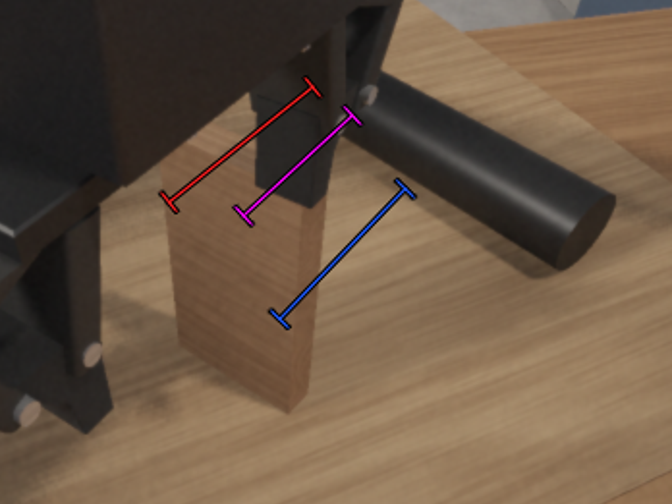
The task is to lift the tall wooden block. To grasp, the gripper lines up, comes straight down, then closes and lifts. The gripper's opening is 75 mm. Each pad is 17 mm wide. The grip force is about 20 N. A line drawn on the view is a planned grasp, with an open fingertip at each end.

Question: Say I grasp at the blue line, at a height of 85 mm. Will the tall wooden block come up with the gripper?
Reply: No.
